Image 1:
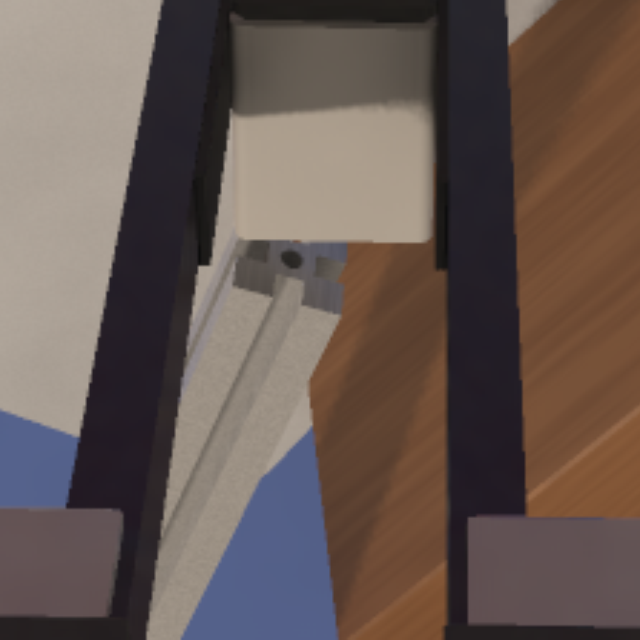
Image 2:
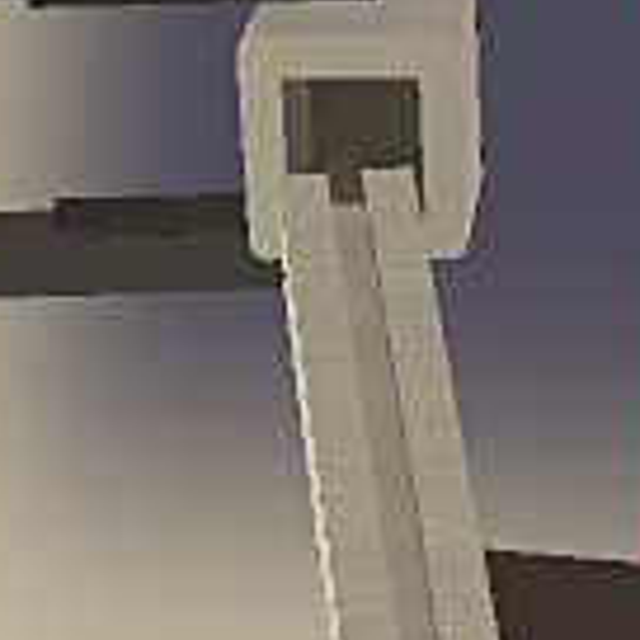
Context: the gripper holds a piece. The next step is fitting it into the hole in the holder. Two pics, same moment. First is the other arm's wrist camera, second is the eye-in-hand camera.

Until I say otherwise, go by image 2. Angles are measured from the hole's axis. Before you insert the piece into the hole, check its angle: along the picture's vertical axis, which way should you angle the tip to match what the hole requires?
Down
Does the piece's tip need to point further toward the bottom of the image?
Yes
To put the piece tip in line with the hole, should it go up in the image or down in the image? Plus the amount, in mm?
4 mm up
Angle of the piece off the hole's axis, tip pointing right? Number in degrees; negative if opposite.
-9
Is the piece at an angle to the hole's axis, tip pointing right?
No
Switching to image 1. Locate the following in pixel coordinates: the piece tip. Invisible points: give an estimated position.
(292, 259)
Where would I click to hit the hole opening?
(337, 183)
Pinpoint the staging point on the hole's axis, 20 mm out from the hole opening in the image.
(336, 362)
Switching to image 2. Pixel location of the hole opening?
(353, 149)
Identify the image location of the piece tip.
(348, 231)
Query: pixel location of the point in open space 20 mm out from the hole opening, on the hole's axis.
(329, 216)
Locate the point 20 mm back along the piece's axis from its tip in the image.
(373, 390)
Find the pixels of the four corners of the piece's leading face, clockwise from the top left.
(276, 176), (412, 167), (417, 283), (285, 293)
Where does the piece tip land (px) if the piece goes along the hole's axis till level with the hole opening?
(357, 202)
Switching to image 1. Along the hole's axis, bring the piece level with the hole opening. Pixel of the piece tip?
(291, 181)
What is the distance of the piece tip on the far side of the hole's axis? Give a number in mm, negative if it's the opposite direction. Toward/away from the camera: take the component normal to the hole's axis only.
0
